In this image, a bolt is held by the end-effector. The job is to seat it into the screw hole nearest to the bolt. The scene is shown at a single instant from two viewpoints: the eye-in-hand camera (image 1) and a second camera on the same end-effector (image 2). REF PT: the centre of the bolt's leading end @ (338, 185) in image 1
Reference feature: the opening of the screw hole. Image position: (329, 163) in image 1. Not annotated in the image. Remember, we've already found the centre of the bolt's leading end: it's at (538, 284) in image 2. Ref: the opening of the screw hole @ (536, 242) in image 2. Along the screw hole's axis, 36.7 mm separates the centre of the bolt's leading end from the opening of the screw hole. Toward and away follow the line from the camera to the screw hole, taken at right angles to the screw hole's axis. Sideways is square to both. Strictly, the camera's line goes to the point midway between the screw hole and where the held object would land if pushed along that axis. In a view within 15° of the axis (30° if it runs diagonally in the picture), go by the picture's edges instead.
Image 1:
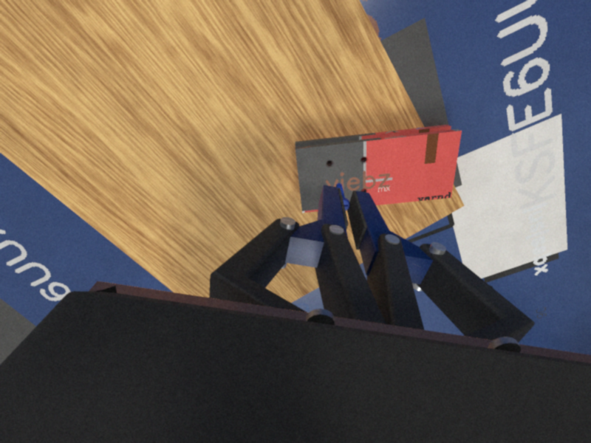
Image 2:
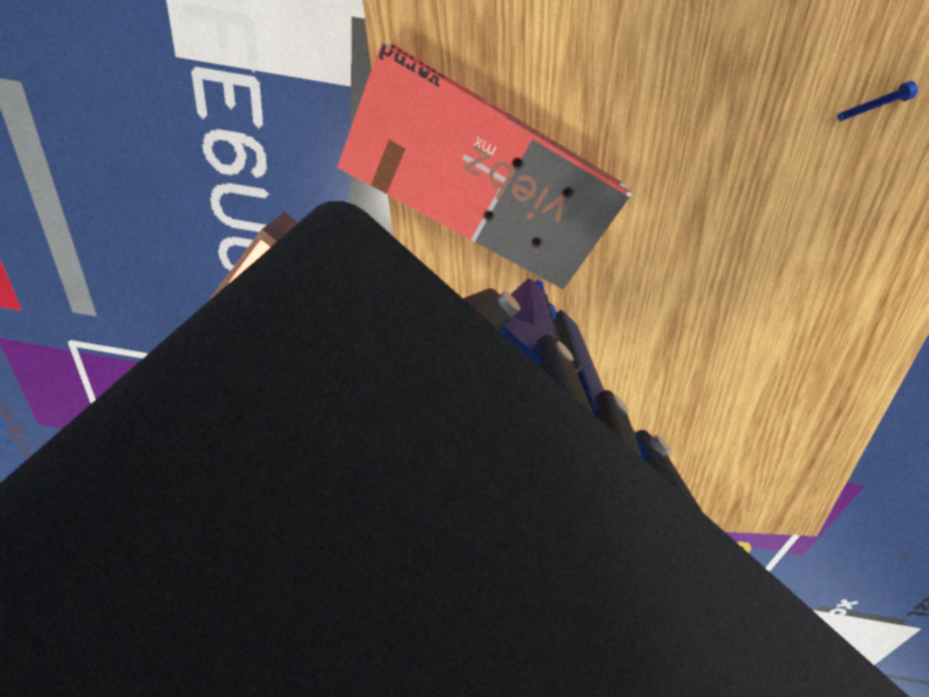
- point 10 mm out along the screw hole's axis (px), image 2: (537, 252)

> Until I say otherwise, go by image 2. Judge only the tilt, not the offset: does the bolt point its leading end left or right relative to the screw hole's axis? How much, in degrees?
Unclear from this view: probably between 54 degrees left and 4 degrees right. A closer look or another angle would help.

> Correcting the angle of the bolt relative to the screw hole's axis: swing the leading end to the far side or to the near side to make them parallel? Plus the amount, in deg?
Can't tell exactly from this view: somewhere between 38 degrees to the near side and 23 degrees to the far side. A closer look or another angle would help.
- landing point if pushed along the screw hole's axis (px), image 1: (330, 162)
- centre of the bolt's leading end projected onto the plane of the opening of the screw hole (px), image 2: (534, 243)
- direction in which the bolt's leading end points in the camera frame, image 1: [0.03, -0.52, 0.85]
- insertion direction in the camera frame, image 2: [0.09, -0.53, 0.84]
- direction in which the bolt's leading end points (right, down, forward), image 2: [0.03, -0.52, 0.85]
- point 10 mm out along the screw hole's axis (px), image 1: (331, 169)

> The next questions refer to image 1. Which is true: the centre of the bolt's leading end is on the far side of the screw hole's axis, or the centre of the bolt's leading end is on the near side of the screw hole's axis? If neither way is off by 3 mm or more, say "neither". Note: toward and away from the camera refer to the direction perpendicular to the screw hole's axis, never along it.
neither
